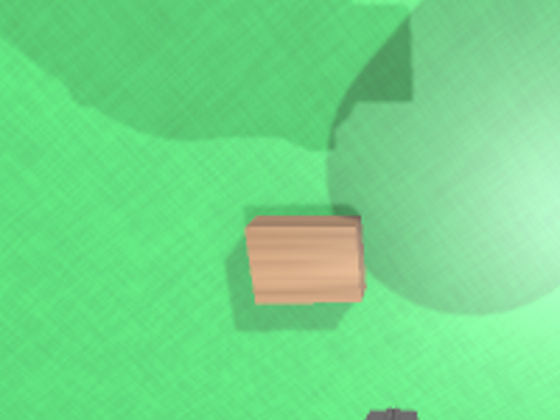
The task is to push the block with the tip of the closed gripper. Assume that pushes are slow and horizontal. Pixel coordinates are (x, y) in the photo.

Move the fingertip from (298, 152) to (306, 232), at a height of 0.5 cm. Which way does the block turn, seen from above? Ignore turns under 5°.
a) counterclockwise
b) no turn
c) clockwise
b
